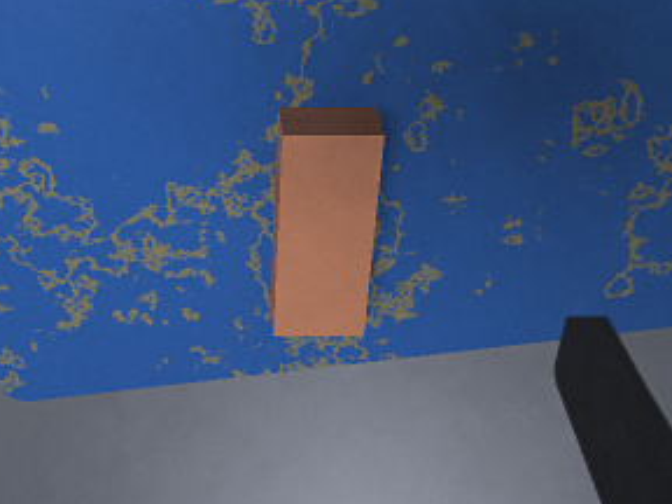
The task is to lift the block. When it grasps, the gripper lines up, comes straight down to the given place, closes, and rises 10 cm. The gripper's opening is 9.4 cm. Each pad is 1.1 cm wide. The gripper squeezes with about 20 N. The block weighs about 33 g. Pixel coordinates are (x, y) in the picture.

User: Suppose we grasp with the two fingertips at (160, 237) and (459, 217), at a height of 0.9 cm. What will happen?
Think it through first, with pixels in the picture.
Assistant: Way in: clear.
The fingers overlap it by 0.7 cm from their tips.
Width at the pads: 2.9 cm
Once gripped, the pads press on it head-on.
Weight: about 33 g
Center of mass: (322, 225), 0.1 cm horizontally from the middle of where it's gripped
The pads can hold that.
Answer: It's held firmly, and lifts cleanly.
